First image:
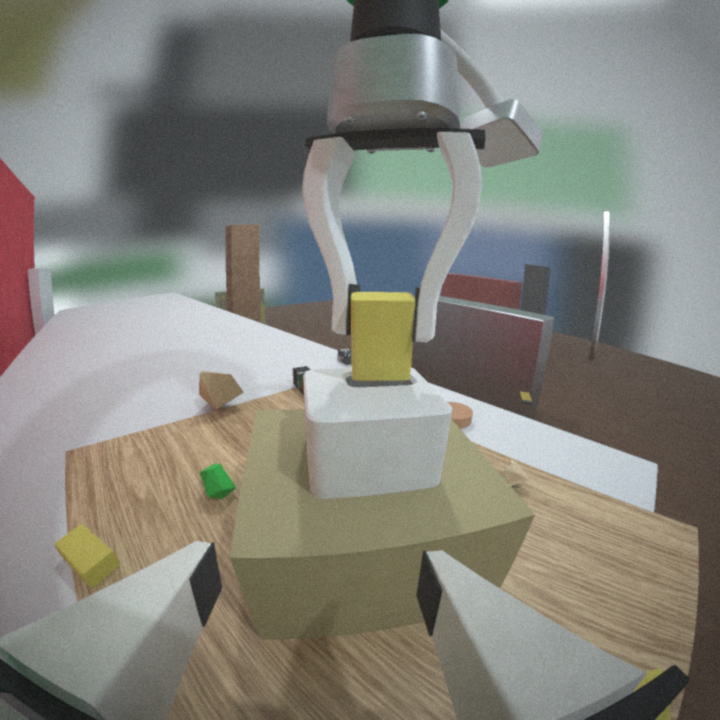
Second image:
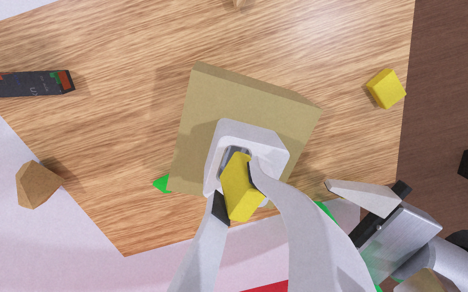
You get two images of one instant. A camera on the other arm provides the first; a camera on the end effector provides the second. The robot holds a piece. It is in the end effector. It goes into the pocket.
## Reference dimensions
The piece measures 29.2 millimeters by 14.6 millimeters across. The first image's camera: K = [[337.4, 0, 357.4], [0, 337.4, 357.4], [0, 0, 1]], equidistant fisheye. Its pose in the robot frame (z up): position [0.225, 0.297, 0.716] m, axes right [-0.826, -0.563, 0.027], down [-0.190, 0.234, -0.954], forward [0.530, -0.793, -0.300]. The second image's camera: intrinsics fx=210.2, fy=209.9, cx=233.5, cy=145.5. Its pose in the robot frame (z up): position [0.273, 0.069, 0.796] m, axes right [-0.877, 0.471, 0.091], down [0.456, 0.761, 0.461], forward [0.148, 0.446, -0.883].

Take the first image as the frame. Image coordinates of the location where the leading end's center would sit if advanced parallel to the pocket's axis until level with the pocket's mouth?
(380, 378)
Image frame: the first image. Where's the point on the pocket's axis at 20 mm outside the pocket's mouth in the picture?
(381, 340)
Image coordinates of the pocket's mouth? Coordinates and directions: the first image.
(379, 378)
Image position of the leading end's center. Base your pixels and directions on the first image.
(380, 374)
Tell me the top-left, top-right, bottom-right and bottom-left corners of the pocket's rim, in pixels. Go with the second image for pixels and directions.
(228, 145), (251, 150), (238, 184), (216, 180)
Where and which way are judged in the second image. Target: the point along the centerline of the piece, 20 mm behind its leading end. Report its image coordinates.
(240, 184)
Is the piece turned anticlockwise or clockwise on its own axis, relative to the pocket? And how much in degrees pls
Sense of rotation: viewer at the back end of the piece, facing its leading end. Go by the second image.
10° clockwise
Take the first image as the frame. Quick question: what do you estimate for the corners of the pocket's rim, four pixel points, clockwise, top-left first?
(344, 372), (404, 370), (416, 383), (349, 386)
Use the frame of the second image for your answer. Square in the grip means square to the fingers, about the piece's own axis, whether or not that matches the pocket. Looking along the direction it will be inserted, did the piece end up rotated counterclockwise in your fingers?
Yes
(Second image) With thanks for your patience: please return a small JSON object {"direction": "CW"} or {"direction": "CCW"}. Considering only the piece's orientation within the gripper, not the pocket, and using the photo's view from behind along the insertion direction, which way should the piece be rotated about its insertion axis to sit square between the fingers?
{"direction": "CW"}
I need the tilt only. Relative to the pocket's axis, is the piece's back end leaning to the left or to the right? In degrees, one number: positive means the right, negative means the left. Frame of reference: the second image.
6
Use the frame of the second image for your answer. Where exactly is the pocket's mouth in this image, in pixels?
(233, 165)
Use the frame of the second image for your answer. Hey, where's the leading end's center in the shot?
(234, 167)
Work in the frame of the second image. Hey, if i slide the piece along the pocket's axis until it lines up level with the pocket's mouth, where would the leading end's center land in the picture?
(234, 165)
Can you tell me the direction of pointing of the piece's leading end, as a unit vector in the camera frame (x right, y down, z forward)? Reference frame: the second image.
[-0.20, -0.54, 0.82]
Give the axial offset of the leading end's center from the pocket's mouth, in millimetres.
2
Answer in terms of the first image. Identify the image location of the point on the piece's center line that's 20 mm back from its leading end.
(381, 337)
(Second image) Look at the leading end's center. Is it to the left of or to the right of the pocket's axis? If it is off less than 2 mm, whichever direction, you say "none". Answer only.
none
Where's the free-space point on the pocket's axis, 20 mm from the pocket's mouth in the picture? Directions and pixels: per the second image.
(236, 181)
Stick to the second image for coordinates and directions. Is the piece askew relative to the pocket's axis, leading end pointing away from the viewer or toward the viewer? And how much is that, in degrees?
6° toward
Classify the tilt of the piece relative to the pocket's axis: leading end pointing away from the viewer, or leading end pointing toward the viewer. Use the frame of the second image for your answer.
toward
